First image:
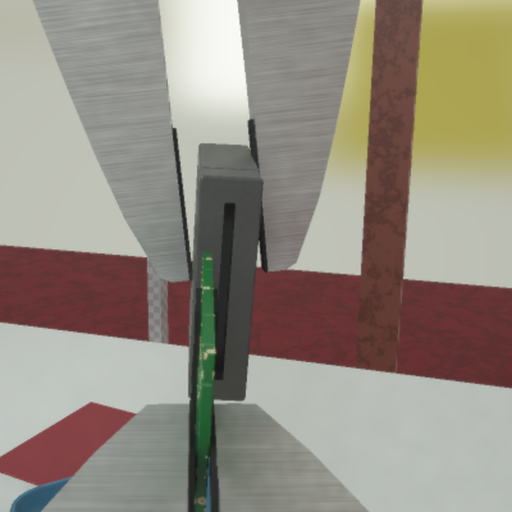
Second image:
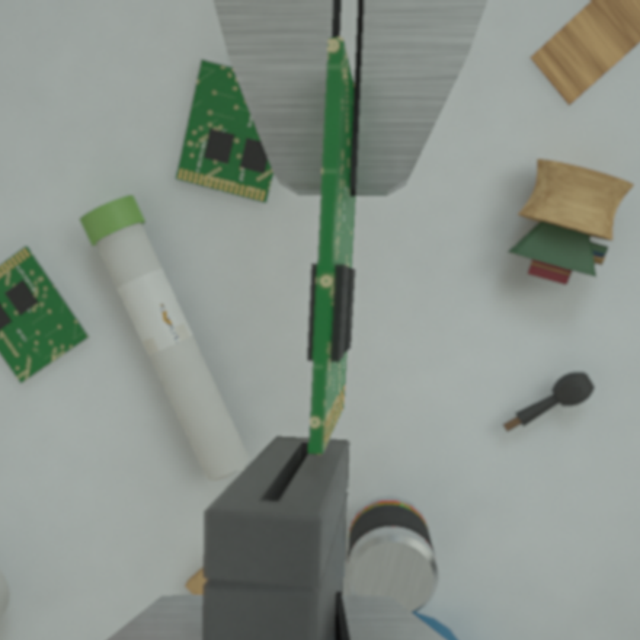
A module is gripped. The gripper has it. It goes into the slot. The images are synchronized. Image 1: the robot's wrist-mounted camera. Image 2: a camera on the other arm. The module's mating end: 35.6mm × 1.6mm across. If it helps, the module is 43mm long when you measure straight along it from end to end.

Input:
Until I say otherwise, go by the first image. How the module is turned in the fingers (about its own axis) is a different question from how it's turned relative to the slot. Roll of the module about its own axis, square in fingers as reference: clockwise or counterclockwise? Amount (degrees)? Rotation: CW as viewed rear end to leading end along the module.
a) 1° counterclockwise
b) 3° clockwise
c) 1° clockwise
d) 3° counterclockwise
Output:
b
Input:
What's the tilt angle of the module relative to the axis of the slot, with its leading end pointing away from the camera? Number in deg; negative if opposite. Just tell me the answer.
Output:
1
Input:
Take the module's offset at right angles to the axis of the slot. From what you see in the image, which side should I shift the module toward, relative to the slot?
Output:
The right
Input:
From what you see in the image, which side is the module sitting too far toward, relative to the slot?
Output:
The left
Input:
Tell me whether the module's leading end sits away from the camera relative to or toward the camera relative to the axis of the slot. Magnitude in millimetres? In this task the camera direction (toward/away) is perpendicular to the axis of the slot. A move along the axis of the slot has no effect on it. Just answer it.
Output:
away, 8 mm
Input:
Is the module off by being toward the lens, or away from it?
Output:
Away from the lens, 8 mm.
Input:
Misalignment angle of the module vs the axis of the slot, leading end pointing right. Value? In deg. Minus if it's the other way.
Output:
1
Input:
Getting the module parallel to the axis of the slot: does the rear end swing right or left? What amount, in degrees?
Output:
right, 1°
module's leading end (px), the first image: (202, 343)
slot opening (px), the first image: (223, 295)
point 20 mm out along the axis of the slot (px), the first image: (228, 340)
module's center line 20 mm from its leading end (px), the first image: (202, 393)
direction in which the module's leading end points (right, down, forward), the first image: [0.02, -0.31, 0.95]
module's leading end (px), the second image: (329, 428)
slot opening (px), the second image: (292, 466)
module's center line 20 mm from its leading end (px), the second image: (337, 272)
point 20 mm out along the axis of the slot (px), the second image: (297, 301)
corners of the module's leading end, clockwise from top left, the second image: (333, 408), (344, 408), (322, 455), (308, 454)
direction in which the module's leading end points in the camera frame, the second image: [-0.04, 0.98, 0.19]
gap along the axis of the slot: 4 mm
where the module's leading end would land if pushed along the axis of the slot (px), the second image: (328, 455)
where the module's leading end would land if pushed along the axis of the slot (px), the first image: (202, 334)
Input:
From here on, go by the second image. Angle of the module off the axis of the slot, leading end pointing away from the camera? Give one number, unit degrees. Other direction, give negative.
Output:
1
